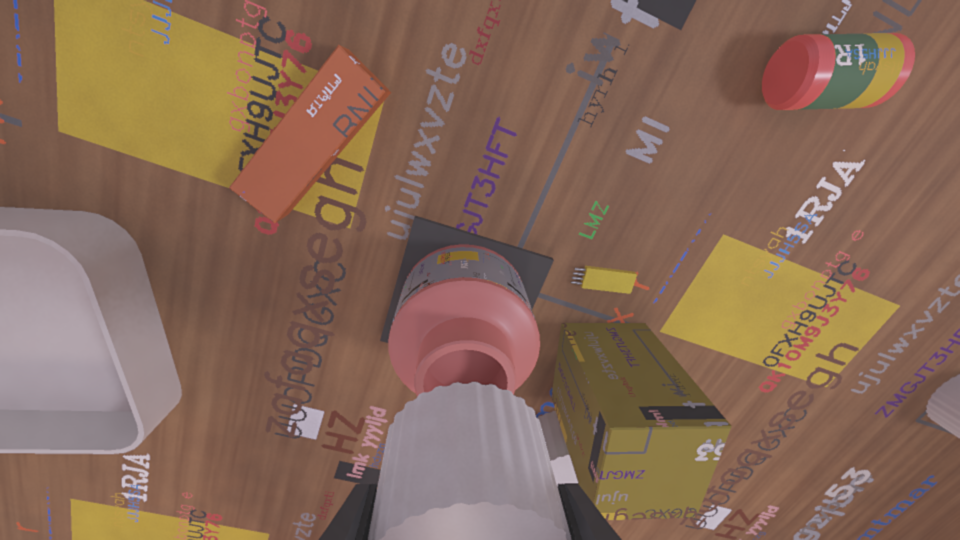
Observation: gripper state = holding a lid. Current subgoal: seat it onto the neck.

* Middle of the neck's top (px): (465, 384)
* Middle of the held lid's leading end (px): (465, 442)
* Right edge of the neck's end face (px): (514, 383)
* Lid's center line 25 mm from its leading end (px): (469, 536)
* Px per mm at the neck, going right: 2.8
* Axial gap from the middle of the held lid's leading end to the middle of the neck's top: 31.7 mm
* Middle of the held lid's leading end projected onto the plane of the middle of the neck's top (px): (464, 370)
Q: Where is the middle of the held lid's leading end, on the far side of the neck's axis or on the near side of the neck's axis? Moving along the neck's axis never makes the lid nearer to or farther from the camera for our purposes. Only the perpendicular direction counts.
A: Near side
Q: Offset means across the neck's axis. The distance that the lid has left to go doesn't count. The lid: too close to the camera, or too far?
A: Too close
